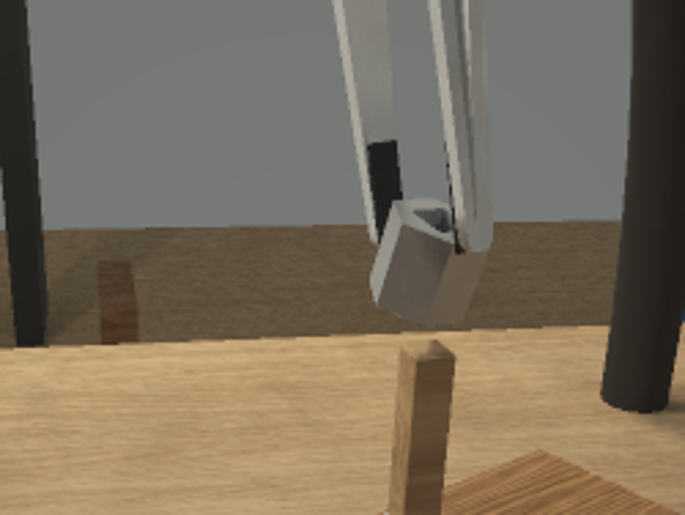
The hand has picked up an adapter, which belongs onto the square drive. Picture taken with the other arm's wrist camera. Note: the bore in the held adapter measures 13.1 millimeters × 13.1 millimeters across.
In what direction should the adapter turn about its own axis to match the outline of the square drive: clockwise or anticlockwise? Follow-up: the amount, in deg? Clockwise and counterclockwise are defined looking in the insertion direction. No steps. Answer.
Clockwise, 19°
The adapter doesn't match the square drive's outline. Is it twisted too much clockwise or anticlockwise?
anticlockwise
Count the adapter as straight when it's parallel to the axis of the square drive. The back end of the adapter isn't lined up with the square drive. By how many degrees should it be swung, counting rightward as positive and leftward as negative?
-13°
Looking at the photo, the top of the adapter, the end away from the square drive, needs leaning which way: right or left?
left
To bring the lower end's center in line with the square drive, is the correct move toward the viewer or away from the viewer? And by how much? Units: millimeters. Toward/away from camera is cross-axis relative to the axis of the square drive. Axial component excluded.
Can't tell exactly from this view: probably between 7 mm toward and 3 mm away. I'd look again from closer, or from another side.
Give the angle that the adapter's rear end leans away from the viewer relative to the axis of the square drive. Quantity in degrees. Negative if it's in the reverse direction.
-8
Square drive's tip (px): [428, 347]
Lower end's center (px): [415, 301]
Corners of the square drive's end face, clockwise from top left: [403, 342], [437, 339], [452, 352], [418, 355]
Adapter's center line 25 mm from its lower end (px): [441, 222]
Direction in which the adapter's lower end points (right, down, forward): [-0.23, 0.81, 0.54]
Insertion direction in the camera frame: [-0.03, 0.92, 0.40]
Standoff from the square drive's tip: 12 mm
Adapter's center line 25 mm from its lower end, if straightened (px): [422, 215]
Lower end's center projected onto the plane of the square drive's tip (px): [412, 341]
